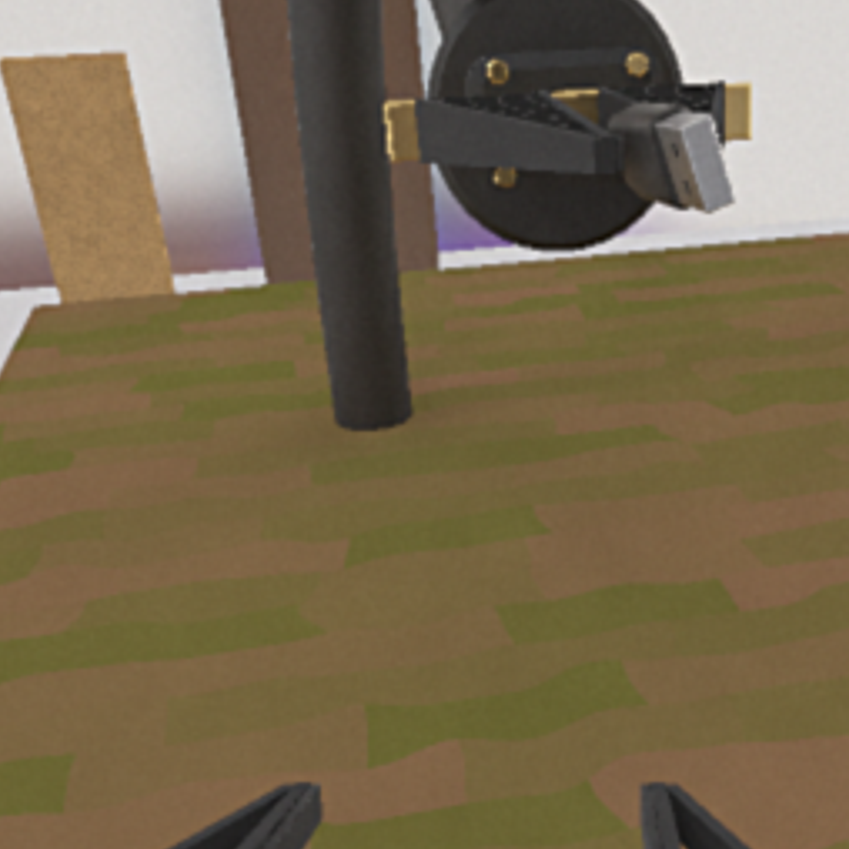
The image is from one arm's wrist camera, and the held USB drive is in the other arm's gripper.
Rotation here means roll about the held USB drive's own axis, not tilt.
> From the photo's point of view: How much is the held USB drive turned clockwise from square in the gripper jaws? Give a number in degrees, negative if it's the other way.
-19

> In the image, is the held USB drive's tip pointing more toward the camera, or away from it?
toward

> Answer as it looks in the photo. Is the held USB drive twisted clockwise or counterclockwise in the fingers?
counterclockwise
